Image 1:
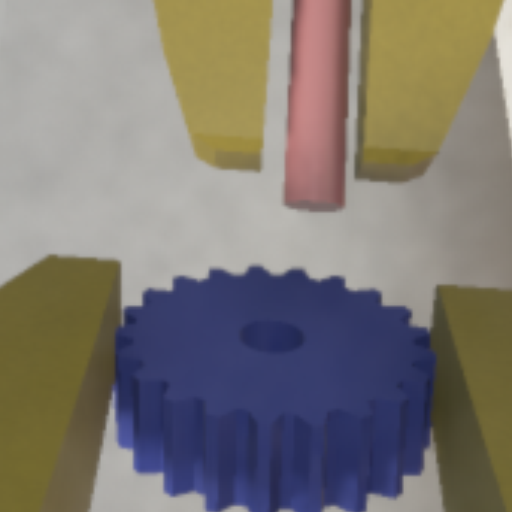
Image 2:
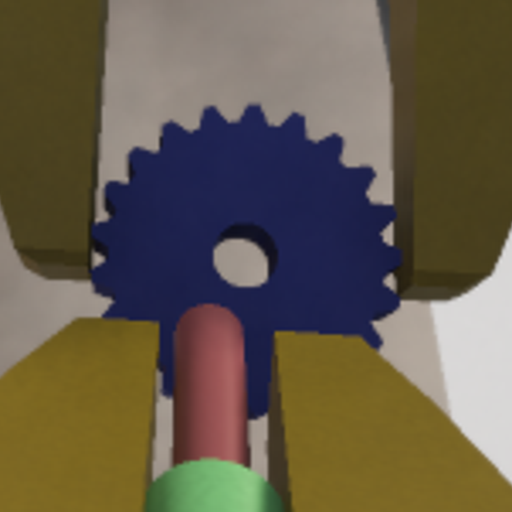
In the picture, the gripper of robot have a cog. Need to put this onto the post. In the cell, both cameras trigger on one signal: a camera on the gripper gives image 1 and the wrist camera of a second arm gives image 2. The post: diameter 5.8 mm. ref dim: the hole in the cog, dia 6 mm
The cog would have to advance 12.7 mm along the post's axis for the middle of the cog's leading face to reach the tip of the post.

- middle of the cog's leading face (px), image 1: [271, 336]
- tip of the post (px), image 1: [313, 206]
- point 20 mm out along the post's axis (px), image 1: [304, 422]
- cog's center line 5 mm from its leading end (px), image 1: [270, 383]
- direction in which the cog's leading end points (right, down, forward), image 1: [-0.02, -0.95, -0.30]
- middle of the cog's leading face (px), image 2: [245, 254]
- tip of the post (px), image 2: [209, 334]
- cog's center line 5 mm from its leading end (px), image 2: [241, 262]
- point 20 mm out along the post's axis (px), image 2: [207, 236]
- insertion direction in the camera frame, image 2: [-0.14, 0.32, -0.94]
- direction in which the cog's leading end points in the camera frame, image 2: [-0.10, -0.26, -0.96]
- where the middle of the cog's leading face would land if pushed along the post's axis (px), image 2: [250, 319]
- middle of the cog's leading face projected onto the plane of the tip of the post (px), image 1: [278, 200]

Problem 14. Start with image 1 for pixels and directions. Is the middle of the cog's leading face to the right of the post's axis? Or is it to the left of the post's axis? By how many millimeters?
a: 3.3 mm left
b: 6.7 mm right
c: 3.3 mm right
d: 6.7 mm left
a

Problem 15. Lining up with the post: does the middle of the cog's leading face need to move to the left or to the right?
right

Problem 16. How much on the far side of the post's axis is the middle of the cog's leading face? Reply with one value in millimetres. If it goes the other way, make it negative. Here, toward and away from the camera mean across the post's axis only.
-1.8

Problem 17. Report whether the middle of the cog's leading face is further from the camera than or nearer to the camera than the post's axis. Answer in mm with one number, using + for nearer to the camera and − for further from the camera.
1.8

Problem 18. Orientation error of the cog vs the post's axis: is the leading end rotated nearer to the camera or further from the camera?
nearer

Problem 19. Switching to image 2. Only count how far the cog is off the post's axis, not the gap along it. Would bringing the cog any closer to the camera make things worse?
Yes

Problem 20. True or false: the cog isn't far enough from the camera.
True
